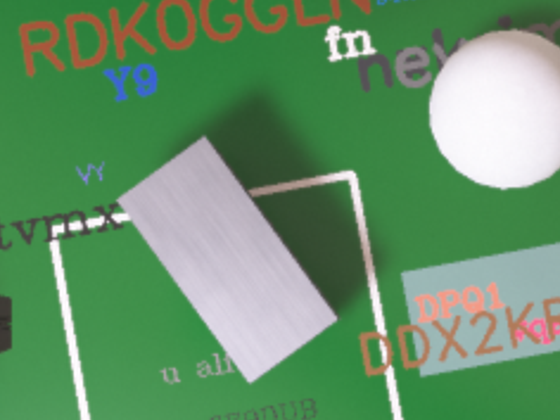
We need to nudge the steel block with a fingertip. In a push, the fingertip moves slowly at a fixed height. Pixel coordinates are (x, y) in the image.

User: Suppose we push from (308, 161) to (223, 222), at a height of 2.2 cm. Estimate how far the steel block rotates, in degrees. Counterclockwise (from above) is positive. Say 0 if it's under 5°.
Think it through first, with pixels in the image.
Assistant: In the image, it goes mostly left.
The center of mass is at (233, 261).
The push's line passes above the center of mass.
Pushing left, above the center of mass, turns it counterclockwise.
Answer: 25
